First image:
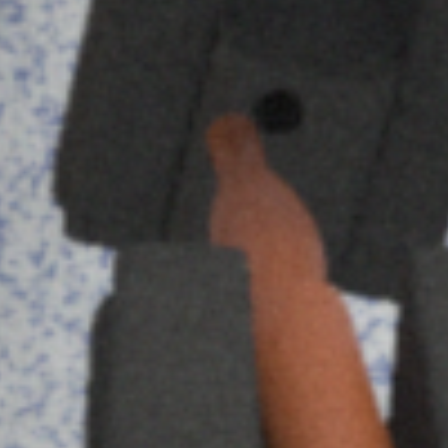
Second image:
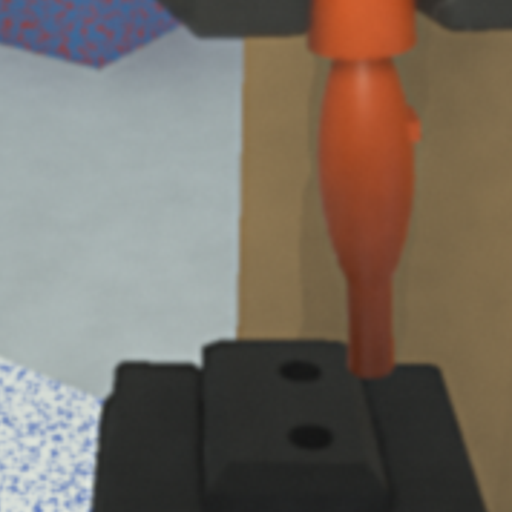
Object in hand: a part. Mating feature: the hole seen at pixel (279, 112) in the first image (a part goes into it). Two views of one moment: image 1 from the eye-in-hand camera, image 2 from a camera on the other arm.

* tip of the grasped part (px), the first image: (231, 134)
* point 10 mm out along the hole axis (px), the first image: (285, 175)
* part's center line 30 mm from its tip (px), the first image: (298, 361)
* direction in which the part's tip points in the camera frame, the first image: [-0.06, -0.35, 0.94]
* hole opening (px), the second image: (311, 437)
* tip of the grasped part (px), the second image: (371, 367)
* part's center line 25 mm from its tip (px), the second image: (362, 63)
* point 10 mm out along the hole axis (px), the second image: (319, 328)
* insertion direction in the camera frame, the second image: [-0.01, 0.95, 0.30]
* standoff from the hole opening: 7.1 mm
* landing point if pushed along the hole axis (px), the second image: (363, 442)
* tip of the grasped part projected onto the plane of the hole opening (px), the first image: (229, 91)
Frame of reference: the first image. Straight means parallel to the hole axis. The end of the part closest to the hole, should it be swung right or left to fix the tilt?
It should be swung right.
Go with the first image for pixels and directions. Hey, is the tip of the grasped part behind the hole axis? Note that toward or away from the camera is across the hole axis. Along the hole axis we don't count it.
no
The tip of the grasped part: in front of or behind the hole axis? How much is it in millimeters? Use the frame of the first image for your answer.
in front, 2.2 mm
